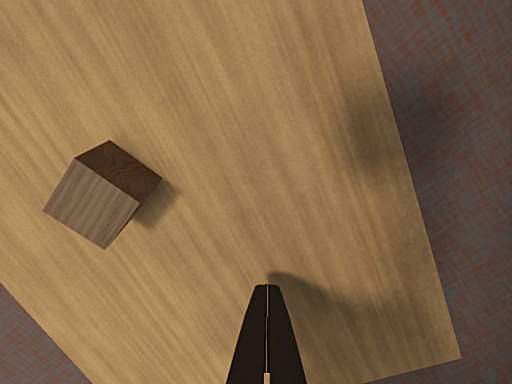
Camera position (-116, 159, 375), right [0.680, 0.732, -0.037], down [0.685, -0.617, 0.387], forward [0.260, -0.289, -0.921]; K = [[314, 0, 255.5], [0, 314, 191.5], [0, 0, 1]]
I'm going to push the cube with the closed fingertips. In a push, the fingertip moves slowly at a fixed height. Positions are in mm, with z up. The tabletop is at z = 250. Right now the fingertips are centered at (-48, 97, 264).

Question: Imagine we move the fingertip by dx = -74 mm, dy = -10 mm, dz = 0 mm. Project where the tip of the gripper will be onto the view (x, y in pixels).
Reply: (118, 185)

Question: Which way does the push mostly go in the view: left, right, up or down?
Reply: left

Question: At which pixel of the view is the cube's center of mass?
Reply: (107, 192)

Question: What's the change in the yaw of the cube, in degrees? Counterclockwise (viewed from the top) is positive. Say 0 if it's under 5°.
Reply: 22

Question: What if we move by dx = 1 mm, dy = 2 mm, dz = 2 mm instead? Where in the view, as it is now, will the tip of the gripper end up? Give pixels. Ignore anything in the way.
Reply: (272, 290)

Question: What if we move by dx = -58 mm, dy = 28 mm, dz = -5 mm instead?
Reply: (219, 146)
